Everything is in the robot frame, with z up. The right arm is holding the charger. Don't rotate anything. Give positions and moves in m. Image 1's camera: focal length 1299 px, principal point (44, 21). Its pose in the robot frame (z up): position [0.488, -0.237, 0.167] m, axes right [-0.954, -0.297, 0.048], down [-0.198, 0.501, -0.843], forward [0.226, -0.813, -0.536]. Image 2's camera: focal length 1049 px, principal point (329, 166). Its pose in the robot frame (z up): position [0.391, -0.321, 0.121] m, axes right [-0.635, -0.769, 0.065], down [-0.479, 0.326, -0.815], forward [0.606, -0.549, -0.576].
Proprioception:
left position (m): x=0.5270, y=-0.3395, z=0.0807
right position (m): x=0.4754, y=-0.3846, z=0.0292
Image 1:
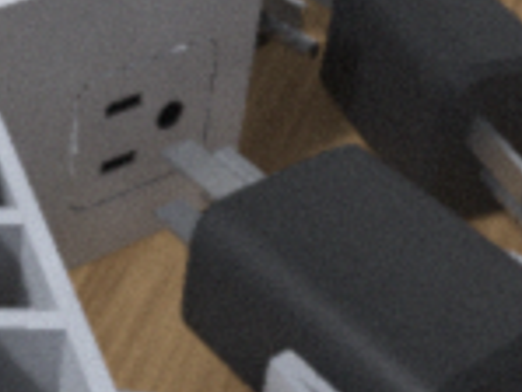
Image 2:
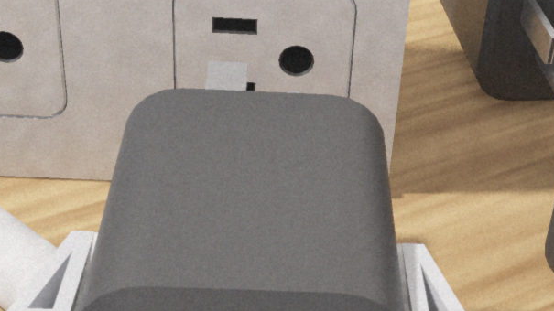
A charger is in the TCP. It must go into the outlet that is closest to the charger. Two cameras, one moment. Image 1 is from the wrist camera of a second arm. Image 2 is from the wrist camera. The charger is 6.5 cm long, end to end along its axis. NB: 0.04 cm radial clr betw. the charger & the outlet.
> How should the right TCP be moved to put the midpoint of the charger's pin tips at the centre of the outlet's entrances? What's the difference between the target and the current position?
x=0.0107, y=-0.0088, z=-0.0002
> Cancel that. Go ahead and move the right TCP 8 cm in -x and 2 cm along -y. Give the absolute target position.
x=0.3954, y=-0.4046, z=0.0292
